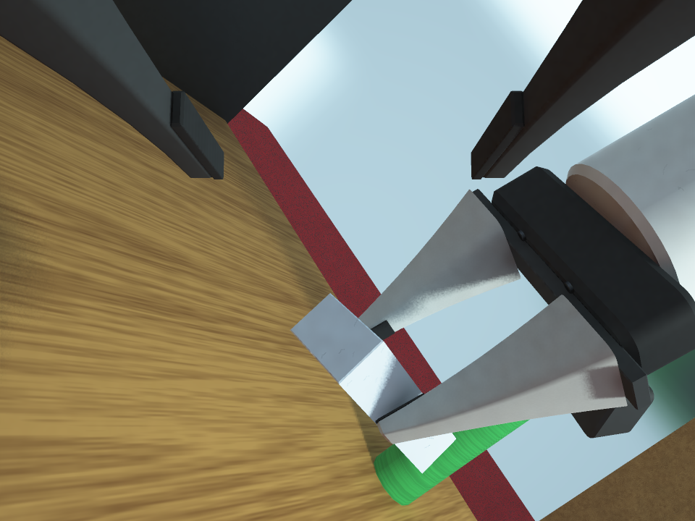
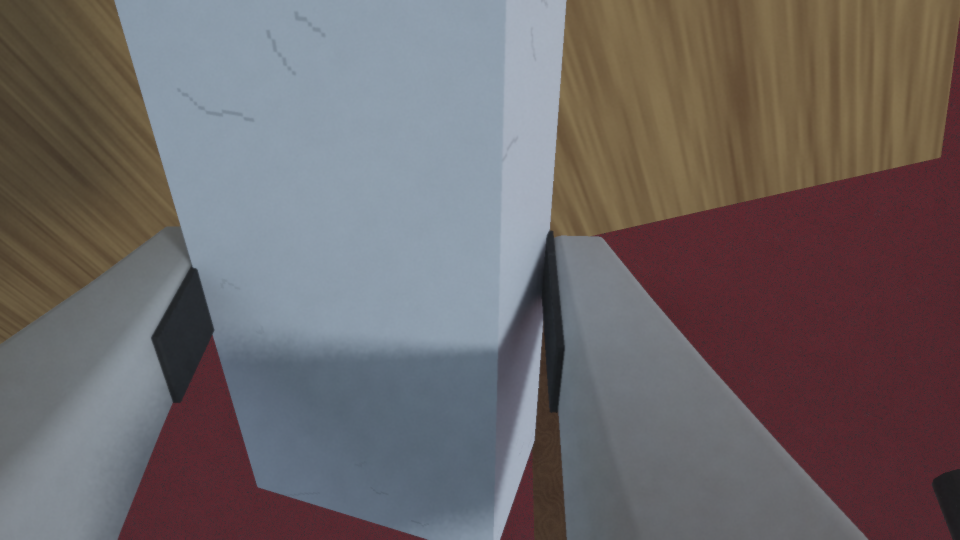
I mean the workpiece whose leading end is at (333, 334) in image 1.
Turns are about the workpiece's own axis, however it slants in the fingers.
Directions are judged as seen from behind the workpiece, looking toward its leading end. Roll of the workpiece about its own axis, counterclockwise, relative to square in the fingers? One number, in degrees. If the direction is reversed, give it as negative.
-17

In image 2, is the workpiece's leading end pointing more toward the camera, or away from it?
Away

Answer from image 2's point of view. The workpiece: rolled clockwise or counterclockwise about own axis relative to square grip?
Clockwise
